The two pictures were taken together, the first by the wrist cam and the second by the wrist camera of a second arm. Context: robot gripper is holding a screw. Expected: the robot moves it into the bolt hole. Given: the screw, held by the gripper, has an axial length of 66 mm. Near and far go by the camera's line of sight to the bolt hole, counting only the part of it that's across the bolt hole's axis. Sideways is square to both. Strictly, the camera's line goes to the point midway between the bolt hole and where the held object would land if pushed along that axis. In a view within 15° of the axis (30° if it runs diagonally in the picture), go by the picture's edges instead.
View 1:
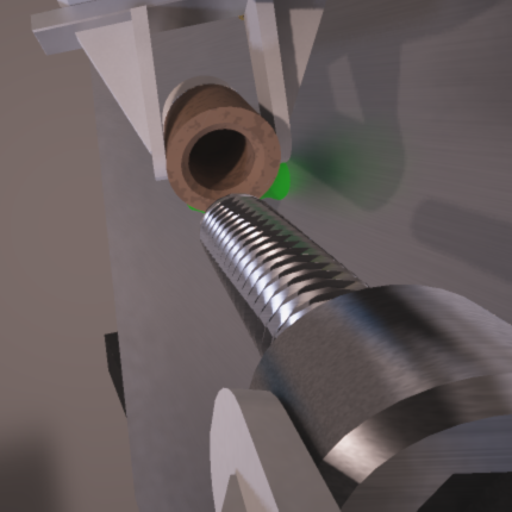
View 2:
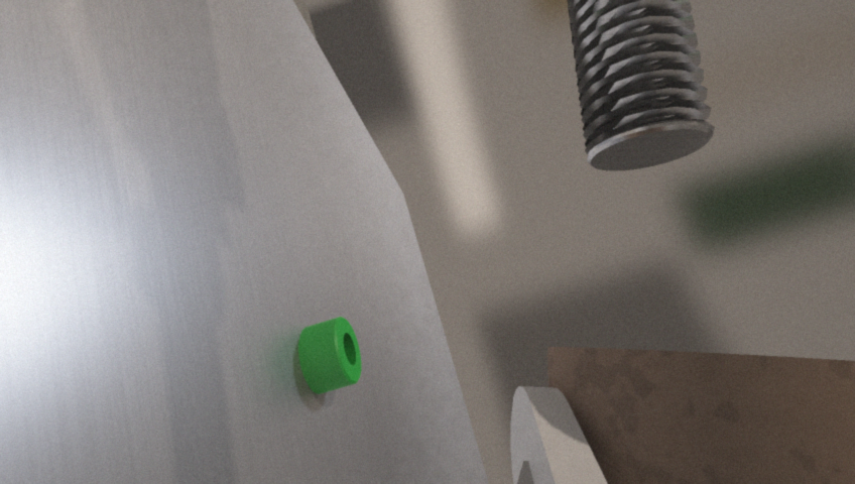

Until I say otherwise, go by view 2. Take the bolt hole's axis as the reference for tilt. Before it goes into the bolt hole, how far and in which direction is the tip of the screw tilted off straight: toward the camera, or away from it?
9° away from the camera
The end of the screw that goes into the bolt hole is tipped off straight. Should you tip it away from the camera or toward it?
toward
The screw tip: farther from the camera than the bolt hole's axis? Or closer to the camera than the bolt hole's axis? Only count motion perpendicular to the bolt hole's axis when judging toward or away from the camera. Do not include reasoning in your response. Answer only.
farther
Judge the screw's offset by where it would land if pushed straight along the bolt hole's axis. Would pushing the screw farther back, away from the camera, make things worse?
Yes
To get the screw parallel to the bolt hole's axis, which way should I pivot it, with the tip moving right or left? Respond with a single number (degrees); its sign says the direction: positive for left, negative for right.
1
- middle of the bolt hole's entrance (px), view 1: (222, 163)
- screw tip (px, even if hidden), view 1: (236, 228)
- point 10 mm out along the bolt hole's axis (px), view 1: (227, 175)
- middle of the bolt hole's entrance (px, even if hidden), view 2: (688, 355)
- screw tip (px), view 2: (646, 152)
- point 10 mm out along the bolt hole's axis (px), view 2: (676, 264)
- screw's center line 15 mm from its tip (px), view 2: (631, 57)
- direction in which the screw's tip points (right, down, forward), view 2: [0.05, 0.99, -0.16]
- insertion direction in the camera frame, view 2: [-0.06, 0.96, -0.28]
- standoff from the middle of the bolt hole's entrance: 27.4 mm
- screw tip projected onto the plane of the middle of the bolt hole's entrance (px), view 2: (669, 355)
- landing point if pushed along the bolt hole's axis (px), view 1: (218, 182)
